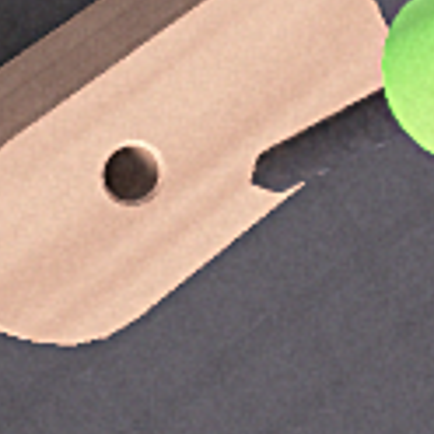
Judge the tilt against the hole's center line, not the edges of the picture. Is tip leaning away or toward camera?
away
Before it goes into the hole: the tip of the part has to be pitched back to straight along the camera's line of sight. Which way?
Toward the lens
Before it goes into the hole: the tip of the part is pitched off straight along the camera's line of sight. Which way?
Away from the lens
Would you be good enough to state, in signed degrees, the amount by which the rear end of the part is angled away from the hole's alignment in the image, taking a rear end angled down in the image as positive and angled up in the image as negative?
-11°
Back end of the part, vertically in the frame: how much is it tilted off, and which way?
11°, up
